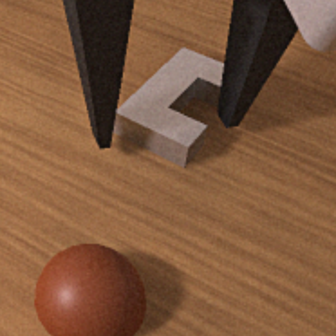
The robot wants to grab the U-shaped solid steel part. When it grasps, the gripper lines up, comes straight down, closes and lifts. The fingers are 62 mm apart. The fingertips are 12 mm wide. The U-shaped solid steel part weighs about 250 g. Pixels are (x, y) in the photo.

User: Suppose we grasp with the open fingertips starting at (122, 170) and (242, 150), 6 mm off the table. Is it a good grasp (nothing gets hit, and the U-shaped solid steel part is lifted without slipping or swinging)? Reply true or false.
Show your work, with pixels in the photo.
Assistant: Way in: clear.
The fingers overlap it by 8 mm from their tips.
They meet a corner or a slope.
That's too steep for friction to hold.
Answer: false
